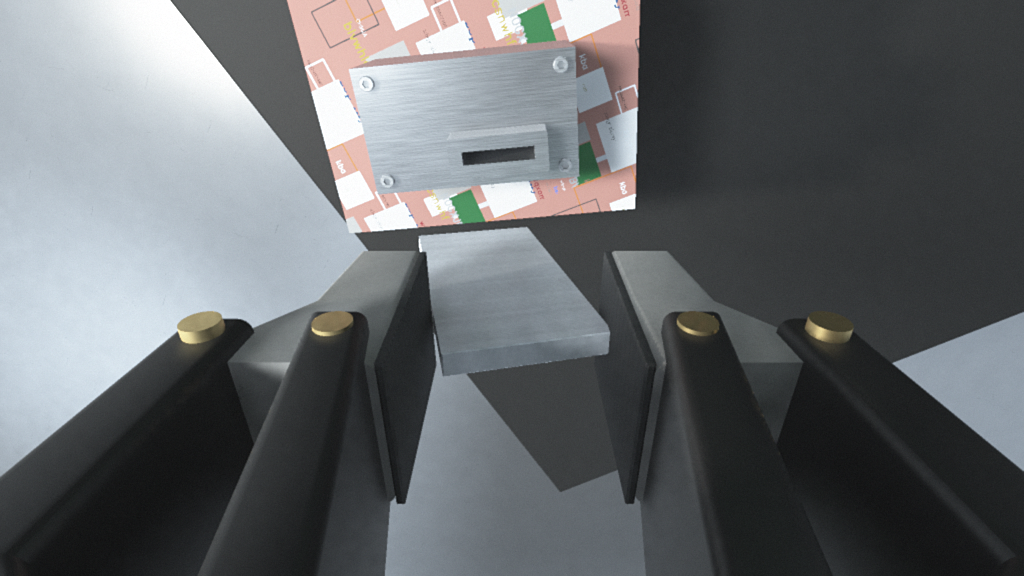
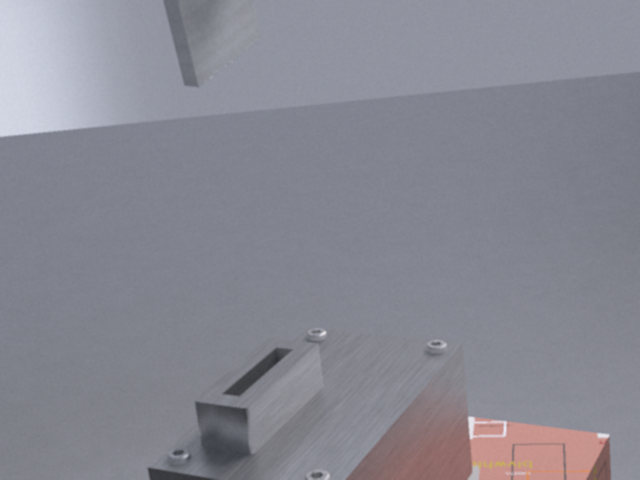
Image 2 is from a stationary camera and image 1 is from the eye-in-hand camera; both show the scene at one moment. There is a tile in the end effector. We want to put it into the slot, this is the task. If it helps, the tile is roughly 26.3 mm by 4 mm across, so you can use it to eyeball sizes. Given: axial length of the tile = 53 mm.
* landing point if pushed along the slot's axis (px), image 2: (265, 364)
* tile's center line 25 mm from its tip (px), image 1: (493, 279)
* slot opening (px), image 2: (258, 370)

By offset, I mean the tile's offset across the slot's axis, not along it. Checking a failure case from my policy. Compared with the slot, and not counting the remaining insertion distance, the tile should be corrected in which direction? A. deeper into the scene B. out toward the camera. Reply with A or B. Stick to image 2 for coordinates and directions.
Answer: B

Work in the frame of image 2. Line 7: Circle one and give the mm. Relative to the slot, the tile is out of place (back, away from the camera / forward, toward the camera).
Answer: Back, away from the camera, 3 mm

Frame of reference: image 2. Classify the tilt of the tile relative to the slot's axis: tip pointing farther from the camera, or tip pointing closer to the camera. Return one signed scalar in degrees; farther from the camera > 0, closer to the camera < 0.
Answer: 12.9

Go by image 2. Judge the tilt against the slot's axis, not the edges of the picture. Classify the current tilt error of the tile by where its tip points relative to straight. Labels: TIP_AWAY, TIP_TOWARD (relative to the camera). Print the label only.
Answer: TIP_AWAY
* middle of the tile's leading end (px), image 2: (224, 61)
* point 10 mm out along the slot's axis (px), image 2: (253, 334)

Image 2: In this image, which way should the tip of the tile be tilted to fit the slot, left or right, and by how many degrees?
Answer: Left, 4.8 degrees

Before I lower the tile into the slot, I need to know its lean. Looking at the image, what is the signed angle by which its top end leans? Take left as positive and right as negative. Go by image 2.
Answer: 4.8°
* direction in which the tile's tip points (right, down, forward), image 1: [-0.23, -0.41, 0.88]

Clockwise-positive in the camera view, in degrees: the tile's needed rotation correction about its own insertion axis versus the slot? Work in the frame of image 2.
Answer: -5.2°

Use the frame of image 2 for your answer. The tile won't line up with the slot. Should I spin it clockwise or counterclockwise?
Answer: Spin it 5.2° counterclockwise.
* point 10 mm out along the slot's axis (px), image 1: (497, 163)

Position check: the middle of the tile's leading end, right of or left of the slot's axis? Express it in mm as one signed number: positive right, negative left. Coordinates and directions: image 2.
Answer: 2
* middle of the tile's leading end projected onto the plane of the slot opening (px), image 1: (488, 157)
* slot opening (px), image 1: (498, 155)
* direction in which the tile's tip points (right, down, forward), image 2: [0.17, 0.83, 0.53]
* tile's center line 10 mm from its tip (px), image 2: (215, 21)
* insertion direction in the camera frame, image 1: [0.00, -0.48, 0.88]
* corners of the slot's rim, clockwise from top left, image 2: (221, 394), (276, 347), (293, 349), (239, 396)
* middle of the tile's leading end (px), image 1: (474, 239)
